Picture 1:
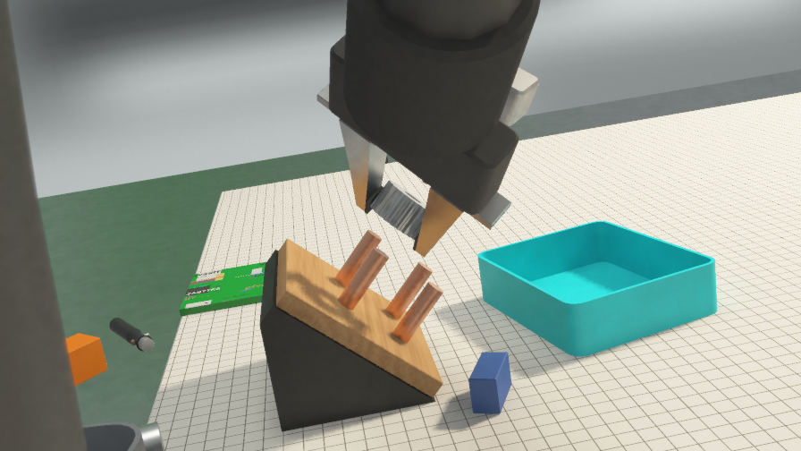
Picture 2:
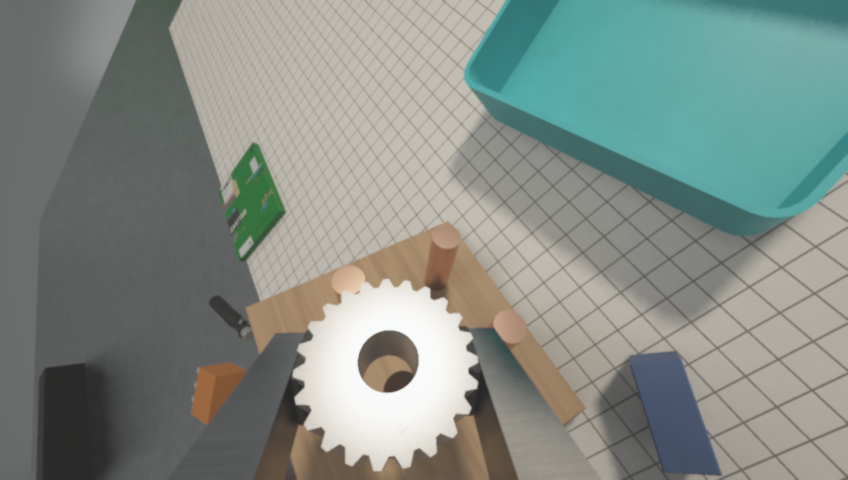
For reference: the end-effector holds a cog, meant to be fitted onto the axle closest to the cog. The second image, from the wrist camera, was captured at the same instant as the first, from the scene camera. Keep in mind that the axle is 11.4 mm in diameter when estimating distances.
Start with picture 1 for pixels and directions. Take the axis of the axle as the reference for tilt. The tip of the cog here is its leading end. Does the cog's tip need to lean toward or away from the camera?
It needs to lean away from the camera.
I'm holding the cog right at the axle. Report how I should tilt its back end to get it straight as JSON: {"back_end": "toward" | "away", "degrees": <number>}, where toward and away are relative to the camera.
{"back_end": "toward", "degrees": 2}
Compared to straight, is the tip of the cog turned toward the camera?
Yes
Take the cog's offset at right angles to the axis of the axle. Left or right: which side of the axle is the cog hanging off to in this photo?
left
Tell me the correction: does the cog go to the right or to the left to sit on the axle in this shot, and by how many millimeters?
To the right, 3.8 millimeters
